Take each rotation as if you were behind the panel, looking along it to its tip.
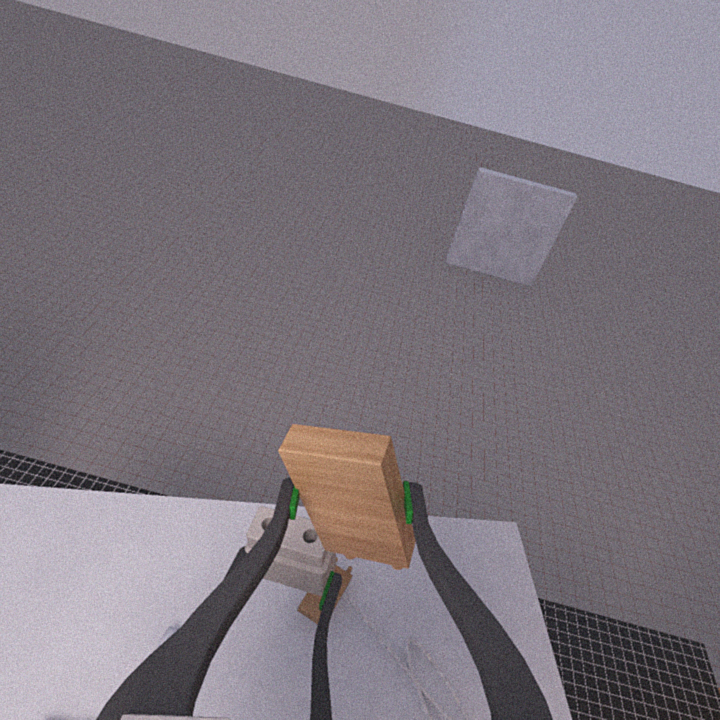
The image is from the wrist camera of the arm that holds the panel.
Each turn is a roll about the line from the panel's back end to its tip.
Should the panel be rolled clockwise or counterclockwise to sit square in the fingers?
counterclockwise
